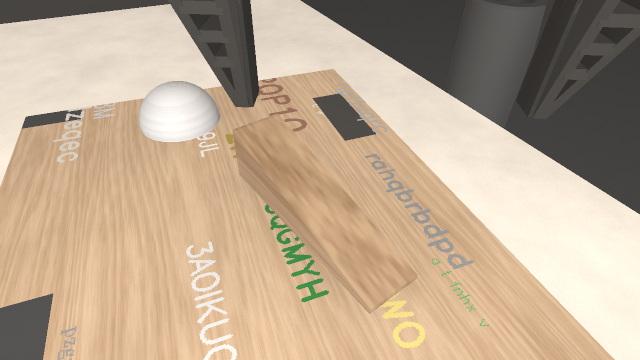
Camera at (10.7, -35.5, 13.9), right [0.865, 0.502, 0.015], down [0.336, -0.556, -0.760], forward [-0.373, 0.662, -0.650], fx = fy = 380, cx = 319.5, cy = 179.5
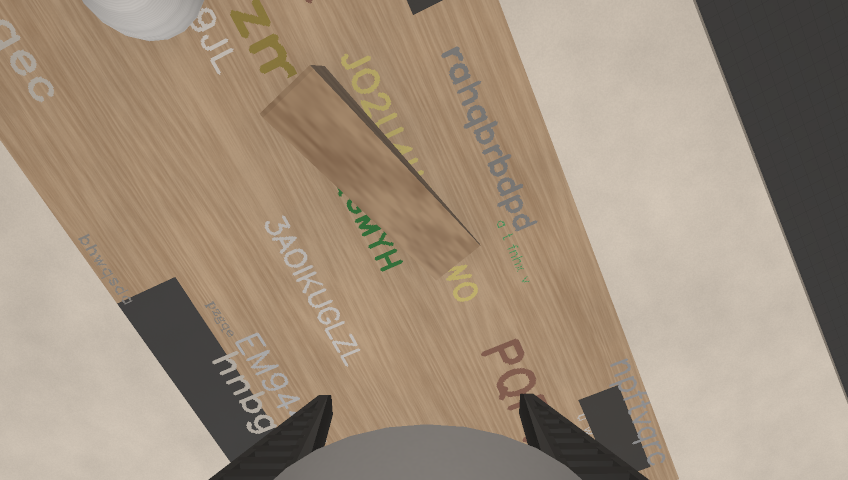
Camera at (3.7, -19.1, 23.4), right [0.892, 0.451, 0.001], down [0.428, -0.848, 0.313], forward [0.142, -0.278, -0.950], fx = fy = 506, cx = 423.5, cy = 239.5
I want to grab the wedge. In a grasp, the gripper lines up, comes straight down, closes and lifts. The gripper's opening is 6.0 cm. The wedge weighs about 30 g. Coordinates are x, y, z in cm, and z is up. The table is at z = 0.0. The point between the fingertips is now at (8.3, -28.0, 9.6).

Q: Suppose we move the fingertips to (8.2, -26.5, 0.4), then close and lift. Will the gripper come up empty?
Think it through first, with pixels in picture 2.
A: Open fingertips: (375, 262) and (499, 261)
Their height above the table: 0.4 cm
Way in: clear.
The fingers overlap it by 0.4 cm from their tips.
They meet a corner or a slope.
That's too steep for friction to hold.
Answer: Yes
